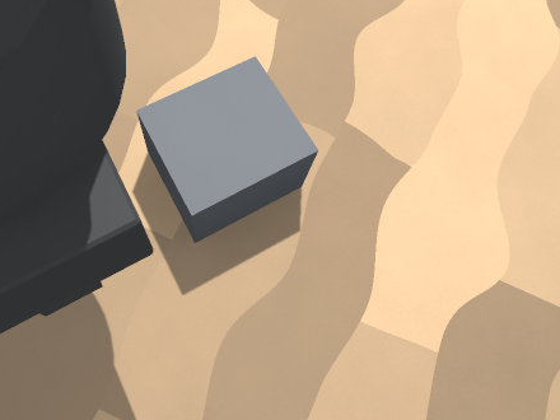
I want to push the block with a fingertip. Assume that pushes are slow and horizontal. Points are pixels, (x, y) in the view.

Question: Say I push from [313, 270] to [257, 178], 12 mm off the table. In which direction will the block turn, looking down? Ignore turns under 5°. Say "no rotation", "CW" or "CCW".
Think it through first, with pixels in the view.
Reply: In the view, it goes mostly up.
The center of mass is at [224, 151]. Projected to the push's height, it's at [224, 157].
The push's line passes right of the center of mass.
Pushing up, right of the center of mass, turns it counterclockwise.
Answer: CCW
